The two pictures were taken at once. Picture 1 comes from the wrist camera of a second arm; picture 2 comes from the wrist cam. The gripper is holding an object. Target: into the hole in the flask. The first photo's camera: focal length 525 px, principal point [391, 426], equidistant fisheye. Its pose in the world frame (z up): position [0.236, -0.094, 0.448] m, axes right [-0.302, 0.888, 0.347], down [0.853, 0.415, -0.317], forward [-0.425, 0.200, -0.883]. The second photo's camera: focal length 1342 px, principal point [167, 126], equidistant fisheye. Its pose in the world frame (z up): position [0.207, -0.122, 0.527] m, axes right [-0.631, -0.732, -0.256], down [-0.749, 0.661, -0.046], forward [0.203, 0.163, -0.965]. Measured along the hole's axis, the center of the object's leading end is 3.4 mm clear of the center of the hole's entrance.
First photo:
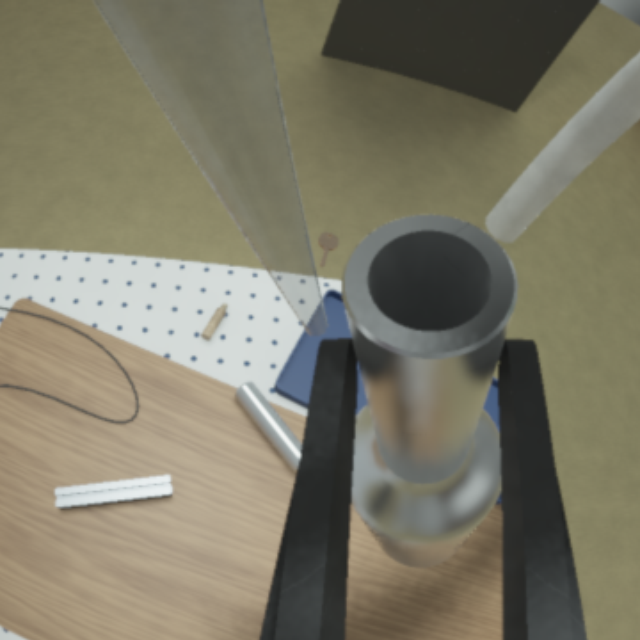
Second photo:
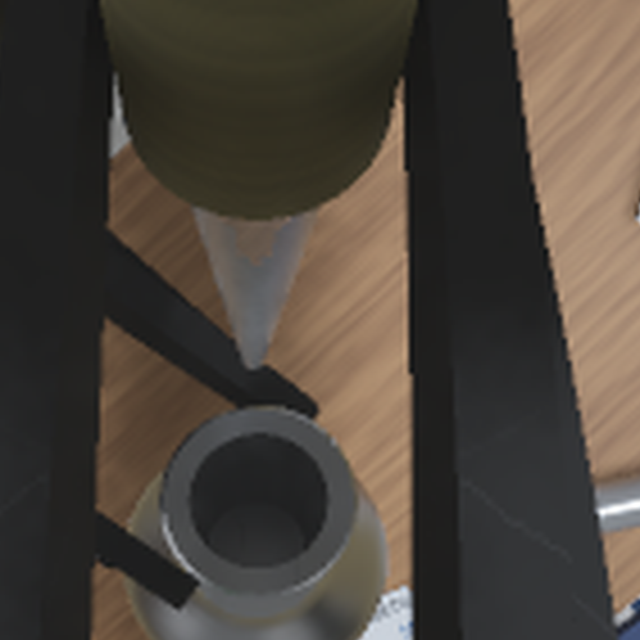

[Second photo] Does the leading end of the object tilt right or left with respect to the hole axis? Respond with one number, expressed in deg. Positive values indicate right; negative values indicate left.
0
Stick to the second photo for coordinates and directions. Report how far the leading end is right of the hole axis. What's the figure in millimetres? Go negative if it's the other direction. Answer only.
-0.3
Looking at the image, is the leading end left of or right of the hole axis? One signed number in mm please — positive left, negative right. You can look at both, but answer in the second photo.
0.3
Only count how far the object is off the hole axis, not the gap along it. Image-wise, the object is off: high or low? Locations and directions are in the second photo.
High
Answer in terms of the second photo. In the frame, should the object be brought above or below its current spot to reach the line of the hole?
Below
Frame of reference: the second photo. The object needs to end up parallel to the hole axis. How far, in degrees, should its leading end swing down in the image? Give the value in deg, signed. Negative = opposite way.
-2
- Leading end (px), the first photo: [316, 326]
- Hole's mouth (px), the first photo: [429, 277]
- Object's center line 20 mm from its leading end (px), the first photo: [250, 167]
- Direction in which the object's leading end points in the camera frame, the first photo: [0.08, 0.31, 0.95]
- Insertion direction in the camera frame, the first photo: [0.05, 0.32, 0.95]
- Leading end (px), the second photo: [253, 357]
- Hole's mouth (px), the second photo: [258, 500]
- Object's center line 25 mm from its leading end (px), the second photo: [254, 271]
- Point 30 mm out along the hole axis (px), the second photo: [261, 449]
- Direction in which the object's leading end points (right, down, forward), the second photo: [0.06, 0.42, 0.91]
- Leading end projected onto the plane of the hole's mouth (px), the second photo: [253, 366]
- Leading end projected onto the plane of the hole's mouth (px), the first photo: [322, 343]
